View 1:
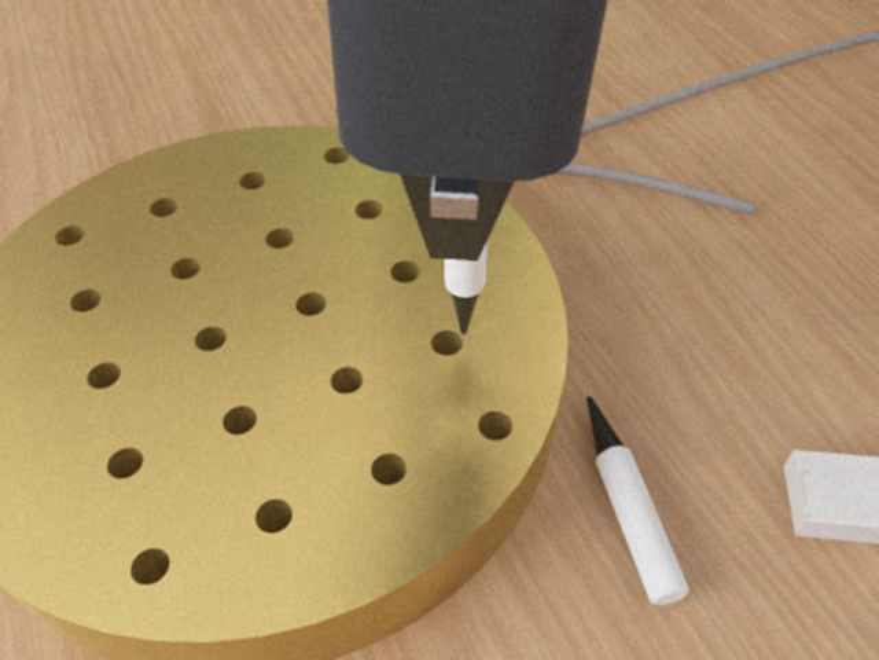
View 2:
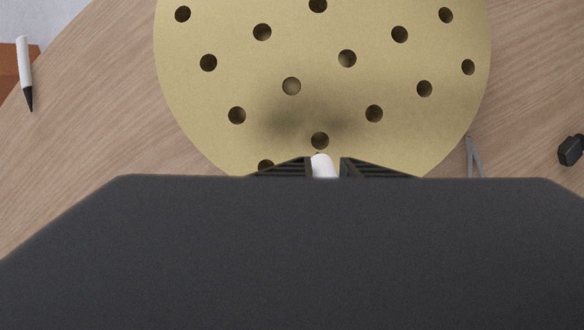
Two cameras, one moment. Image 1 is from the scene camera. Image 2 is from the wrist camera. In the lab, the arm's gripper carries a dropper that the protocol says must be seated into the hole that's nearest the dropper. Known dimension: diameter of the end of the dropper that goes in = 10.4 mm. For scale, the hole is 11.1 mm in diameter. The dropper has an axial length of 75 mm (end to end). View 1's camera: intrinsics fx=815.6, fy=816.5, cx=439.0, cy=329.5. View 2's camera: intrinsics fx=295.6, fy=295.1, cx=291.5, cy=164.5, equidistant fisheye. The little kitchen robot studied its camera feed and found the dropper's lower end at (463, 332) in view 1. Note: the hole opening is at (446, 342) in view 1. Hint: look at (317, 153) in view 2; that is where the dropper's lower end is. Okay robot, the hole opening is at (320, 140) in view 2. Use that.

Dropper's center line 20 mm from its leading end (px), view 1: (464, 292)
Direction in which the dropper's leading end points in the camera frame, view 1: [0.01, 0.62, 0.78]
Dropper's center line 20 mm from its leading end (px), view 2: (320, 162)
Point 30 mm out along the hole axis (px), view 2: (324, 151)
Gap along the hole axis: 8.7 mm
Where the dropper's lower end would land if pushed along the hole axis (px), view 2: (316, 150)
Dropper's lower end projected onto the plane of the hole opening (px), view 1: (463, 348)
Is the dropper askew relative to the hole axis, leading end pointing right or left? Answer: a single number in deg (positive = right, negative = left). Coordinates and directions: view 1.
-0.6
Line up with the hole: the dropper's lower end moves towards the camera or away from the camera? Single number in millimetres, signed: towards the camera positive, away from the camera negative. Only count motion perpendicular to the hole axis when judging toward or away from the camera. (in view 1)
-2.3
